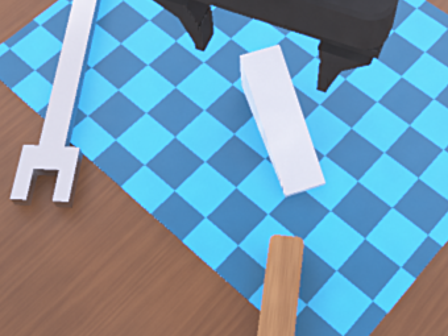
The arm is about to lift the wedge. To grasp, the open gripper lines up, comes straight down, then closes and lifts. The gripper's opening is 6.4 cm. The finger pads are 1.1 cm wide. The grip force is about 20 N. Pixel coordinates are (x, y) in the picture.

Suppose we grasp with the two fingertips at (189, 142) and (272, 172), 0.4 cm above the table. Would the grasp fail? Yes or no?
Yes
